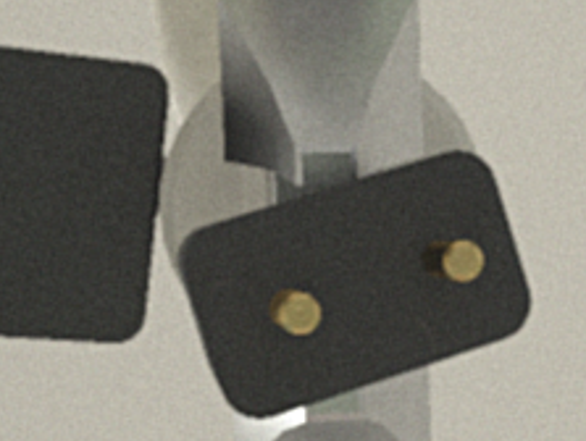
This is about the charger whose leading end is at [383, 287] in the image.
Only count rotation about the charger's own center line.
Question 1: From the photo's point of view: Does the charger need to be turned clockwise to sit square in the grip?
yes
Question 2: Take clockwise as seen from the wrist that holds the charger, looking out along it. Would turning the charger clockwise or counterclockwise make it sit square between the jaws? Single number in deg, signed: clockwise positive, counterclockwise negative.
-15
